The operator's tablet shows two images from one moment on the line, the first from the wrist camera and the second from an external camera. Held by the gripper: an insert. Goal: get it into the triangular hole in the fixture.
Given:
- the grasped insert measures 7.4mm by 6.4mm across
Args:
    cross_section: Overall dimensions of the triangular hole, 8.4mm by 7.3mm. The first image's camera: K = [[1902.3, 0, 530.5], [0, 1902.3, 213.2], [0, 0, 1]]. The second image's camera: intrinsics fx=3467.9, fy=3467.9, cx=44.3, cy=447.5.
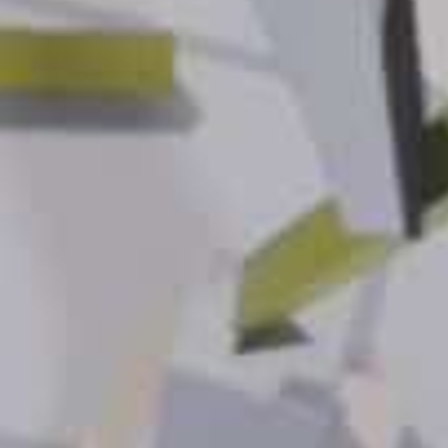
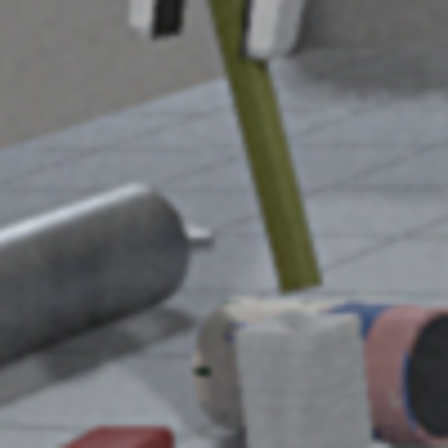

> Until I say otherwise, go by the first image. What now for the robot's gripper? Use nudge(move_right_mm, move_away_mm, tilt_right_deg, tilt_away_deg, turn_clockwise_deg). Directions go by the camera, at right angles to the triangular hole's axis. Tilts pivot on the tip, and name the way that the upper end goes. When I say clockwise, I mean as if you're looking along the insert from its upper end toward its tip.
nudge(1.5, 0.7, -16, 13, 12)
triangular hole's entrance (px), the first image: (268, 326)
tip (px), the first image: (256, 302)
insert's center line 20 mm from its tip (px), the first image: (336, 250)
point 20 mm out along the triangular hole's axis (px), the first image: (292, 217)
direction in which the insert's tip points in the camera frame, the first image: [-0.45, 0.26, 0.85]
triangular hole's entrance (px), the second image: (296, 322)
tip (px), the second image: (303, 289)
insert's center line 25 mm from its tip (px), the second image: (267, 147)
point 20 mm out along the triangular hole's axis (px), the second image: (283, 205)
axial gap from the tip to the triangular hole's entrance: 0.0055 m
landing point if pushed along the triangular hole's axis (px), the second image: (306, 321)
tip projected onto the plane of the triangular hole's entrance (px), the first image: (250, 330)

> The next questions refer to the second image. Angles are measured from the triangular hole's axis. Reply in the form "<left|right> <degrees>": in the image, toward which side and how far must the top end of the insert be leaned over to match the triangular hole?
right 8
